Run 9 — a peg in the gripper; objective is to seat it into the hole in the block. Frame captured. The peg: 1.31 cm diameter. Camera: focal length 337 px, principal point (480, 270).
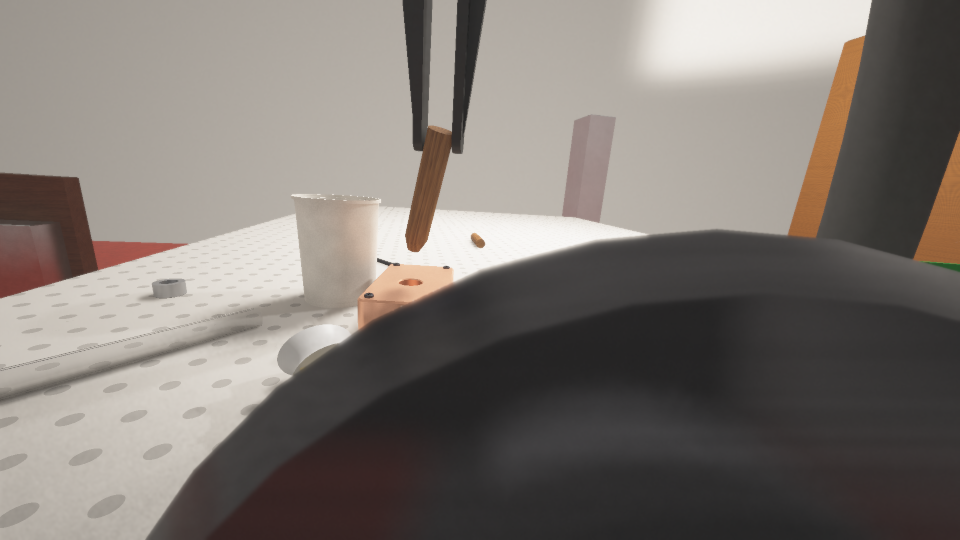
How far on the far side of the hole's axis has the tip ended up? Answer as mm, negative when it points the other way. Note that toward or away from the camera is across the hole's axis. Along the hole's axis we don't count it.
-1.3
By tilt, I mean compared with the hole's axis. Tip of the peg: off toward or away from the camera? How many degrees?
Away, 19°
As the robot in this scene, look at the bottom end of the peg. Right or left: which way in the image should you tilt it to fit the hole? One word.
right
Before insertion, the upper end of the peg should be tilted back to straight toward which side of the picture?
Left
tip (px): (413, 249)
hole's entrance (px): (410, 282)
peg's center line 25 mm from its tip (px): (422, 210)
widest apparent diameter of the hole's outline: 24 px
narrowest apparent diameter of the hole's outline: 7 px
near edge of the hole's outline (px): (410, 285)
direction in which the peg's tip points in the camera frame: [-0.30, 0.81, 0.50]
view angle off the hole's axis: 73°
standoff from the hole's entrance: 20.5 mm
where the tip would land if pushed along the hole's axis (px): (412, 282)
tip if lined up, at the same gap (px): (411, 248)
